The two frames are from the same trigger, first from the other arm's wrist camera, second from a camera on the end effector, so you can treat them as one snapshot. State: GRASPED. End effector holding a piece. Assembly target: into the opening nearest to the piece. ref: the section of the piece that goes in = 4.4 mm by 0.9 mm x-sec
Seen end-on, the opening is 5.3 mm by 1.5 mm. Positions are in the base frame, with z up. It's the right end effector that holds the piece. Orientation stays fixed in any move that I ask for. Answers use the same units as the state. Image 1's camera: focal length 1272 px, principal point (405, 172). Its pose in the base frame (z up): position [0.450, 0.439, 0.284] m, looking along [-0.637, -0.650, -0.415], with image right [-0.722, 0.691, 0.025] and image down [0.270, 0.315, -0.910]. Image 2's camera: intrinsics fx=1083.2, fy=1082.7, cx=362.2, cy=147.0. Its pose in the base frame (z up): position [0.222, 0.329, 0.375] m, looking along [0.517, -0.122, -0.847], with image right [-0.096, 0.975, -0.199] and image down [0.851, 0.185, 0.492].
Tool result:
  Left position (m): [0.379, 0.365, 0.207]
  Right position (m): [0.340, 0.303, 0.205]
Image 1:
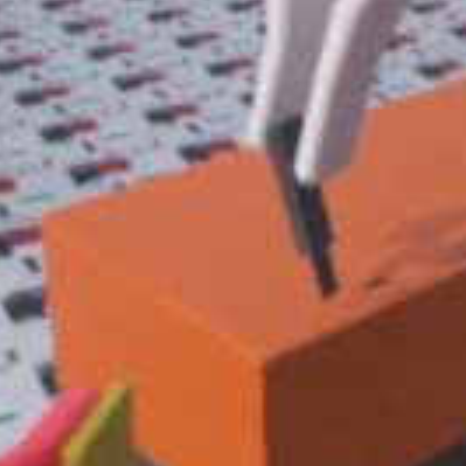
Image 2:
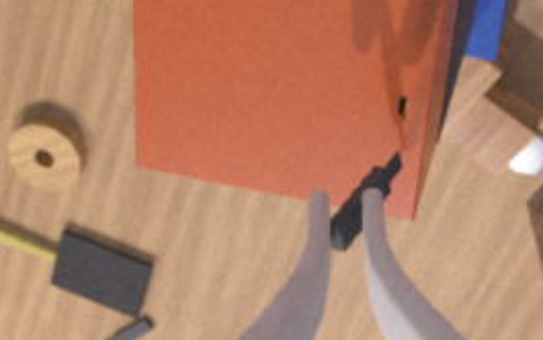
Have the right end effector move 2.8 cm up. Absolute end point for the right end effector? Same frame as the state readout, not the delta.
[0.340, 0.303, 0.233]
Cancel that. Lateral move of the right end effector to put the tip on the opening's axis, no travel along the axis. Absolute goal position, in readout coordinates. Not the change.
[0.329, 0.302, 0.205]
